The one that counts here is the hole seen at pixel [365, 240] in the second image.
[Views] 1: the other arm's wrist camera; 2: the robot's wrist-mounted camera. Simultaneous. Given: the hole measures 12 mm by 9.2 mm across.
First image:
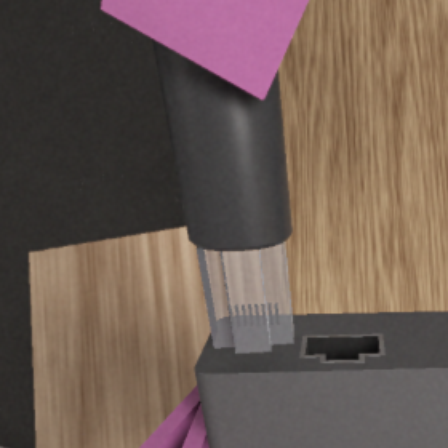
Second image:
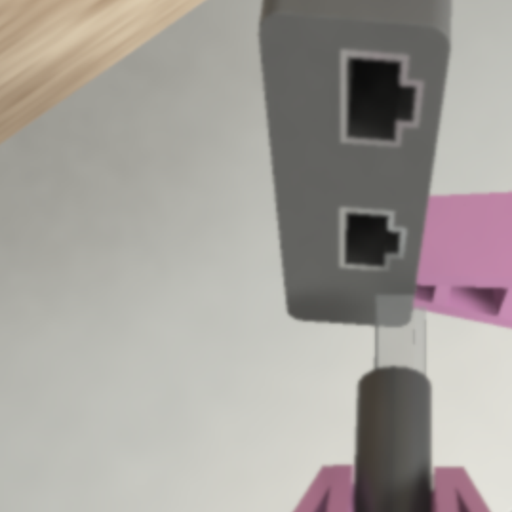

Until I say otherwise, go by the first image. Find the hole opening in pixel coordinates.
[342, 345]
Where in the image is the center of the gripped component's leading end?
[255, 337]
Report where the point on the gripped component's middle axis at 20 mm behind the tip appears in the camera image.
[236, 199]
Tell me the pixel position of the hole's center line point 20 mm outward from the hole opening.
[336, 219]
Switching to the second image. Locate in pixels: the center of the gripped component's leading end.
[395, 314]
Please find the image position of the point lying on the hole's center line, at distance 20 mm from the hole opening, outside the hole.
[359, 343]
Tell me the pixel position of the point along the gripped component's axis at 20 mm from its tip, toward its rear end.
[394, 412]
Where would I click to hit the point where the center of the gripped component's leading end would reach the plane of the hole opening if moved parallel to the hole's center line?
[396, 294]
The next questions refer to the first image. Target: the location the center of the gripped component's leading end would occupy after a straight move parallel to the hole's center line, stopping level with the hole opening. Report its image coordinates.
[258, 363]
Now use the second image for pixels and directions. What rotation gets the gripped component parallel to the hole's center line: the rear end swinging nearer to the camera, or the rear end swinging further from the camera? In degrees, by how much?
0°
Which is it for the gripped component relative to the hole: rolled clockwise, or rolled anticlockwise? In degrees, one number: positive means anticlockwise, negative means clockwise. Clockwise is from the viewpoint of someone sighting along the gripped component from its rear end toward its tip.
5
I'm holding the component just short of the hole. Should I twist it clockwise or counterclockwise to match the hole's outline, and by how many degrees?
Clockwise, 5 degrees.
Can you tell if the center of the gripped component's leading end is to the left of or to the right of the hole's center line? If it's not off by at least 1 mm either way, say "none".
right
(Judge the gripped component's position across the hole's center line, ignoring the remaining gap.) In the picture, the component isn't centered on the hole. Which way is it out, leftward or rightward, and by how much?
Rightward, 6 mm
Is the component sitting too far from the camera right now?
Yes
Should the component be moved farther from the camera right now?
No
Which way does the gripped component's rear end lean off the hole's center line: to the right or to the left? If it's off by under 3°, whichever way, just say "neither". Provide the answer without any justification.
neither
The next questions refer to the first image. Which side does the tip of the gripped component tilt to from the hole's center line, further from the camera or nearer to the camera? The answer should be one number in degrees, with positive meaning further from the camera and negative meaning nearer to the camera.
1
